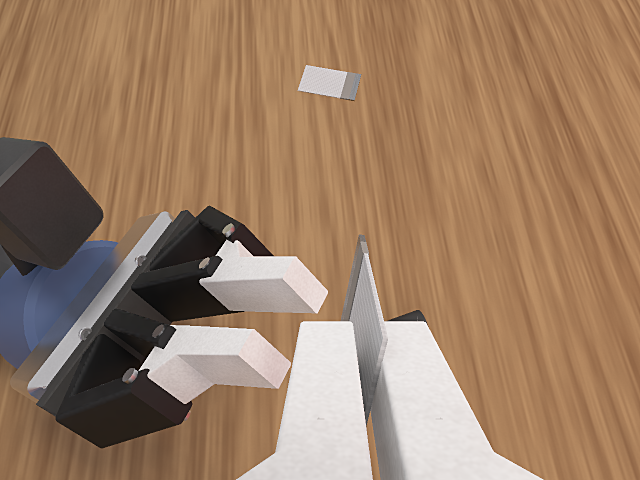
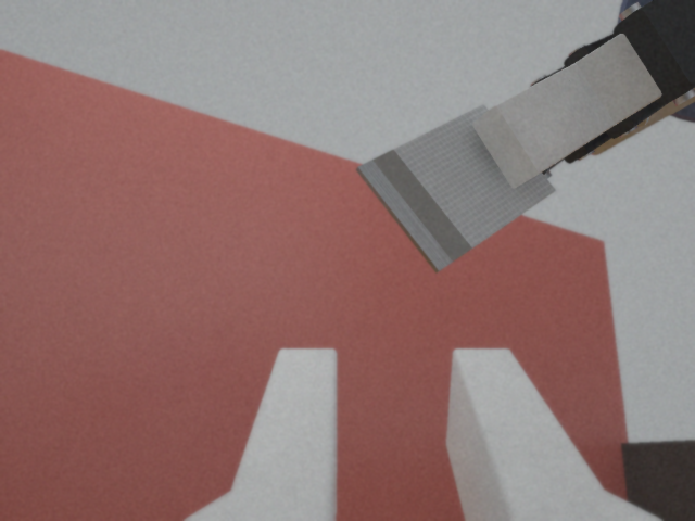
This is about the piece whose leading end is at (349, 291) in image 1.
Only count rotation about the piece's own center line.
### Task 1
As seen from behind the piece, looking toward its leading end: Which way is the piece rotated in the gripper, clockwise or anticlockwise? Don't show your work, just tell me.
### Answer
clockwise
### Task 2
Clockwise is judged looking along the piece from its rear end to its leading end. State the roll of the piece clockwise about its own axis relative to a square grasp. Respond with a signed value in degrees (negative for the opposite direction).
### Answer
10
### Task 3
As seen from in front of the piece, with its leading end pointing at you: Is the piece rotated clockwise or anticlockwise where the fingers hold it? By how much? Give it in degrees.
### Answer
10 degrees anticlockwise
